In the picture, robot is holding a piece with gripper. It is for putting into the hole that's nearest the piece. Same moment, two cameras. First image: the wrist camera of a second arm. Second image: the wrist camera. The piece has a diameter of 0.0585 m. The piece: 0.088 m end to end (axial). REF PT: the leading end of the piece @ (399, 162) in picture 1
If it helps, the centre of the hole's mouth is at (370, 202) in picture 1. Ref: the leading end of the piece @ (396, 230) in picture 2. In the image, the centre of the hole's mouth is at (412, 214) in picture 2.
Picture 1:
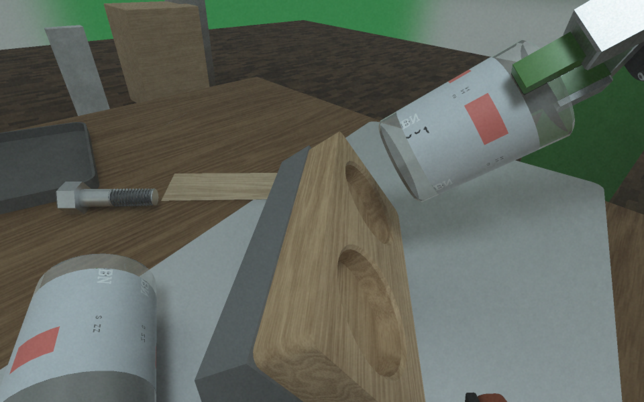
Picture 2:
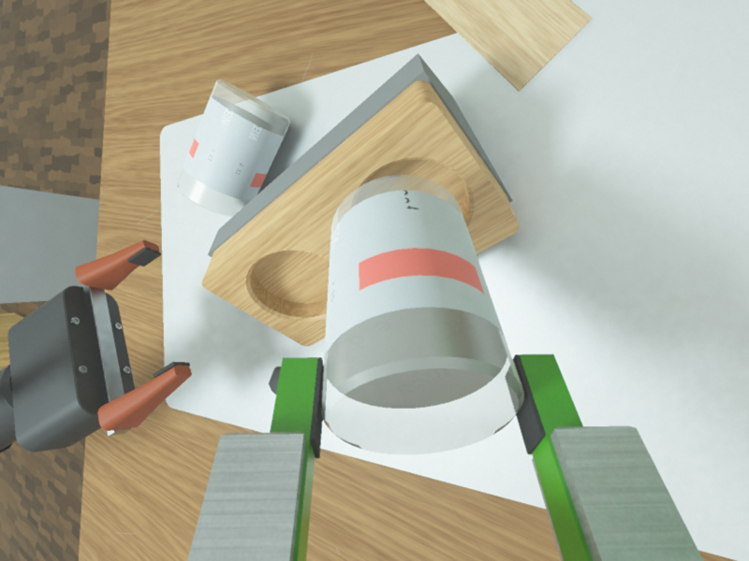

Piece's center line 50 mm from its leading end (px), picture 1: (476, 122)
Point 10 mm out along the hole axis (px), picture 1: (383, 196)
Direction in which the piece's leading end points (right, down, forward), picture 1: [-0.82, 0.42, 0.38]
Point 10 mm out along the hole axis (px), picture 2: (413, 225)
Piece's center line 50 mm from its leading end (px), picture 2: (408, 317)
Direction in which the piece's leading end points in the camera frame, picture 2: [-0.04, -0.71, 0.70]
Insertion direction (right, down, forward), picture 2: [-0.02, -0.71, 0.70]
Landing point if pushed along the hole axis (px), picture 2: (393, 192)
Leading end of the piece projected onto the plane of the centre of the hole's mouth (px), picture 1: (357, 184)

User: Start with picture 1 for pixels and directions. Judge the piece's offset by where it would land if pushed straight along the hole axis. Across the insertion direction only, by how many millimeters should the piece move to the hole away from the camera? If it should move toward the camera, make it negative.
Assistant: +8.0 mm

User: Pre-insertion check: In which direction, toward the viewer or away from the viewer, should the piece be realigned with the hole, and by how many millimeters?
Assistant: Away from the viewer, 8.0 mm

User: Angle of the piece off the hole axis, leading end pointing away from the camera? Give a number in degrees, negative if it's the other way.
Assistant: -1.4

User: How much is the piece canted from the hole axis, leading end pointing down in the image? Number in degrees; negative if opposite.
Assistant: -0.4

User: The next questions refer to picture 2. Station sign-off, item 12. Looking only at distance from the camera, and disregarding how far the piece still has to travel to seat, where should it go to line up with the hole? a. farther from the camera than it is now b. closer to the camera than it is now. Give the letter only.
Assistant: a
